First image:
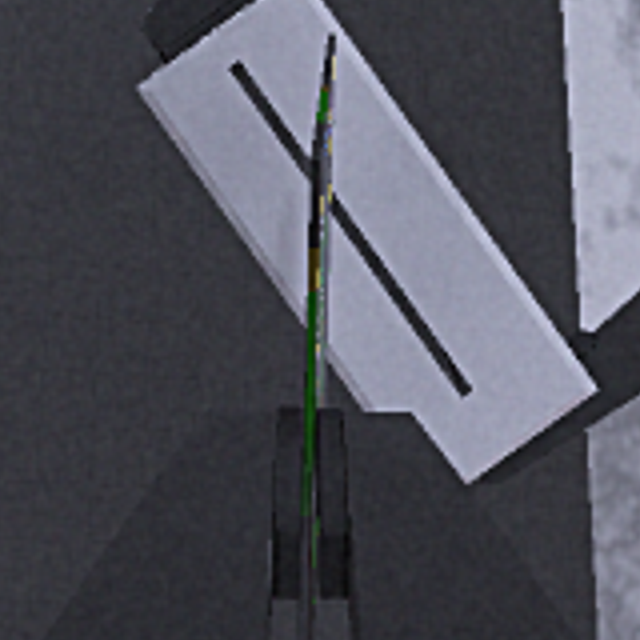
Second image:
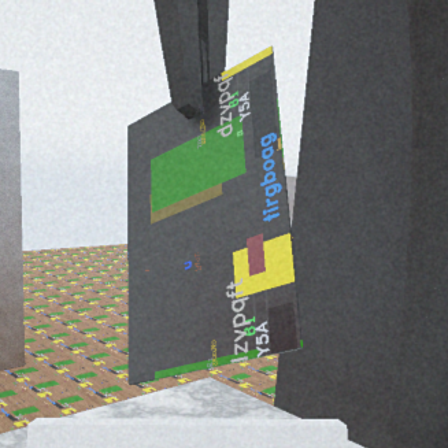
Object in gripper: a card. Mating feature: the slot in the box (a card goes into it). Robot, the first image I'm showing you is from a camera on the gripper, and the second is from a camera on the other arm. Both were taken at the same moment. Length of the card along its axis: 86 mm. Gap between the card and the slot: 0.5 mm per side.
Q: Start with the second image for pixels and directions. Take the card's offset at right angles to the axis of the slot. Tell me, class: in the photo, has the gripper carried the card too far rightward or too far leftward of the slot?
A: It has carried it too far rightward.

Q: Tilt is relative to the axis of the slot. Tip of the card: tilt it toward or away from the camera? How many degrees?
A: Away, 4°

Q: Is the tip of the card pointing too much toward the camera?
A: Yes

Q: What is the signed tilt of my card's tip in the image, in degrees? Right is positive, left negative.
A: 2°

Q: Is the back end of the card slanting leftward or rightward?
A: It slants leftward.

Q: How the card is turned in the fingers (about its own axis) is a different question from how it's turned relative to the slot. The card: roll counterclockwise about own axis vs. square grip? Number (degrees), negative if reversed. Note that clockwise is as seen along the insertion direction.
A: -1

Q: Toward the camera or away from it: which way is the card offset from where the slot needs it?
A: Away

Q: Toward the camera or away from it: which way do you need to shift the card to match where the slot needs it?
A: Toward

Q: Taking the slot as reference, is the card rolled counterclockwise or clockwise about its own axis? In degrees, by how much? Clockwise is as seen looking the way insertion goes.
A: clockwise, 37°
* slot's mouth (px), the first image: (350, 228)
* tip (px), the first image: (326, 241)
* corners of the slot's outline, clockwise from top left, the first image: (229, 70), (241, 62), (471, 387), (460, 396)
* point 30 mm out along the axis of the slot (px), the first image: (358, 265)
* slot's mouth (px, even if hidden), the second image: (197, 423)
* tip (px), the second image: (207, 368)
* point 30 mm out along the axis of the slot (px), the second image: (197, 305)
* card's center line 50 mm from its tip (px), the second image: (198, 195)
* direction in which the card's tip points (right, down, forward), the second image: [0.03, 0.95, -0.31]
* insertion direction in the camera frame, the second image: [-0.01, 0.97, -0.24]
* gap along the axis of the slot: 0.0140 m
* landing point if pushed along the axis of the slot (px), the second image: (207, 424)
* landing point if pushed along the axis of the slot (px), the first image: (324, 225)
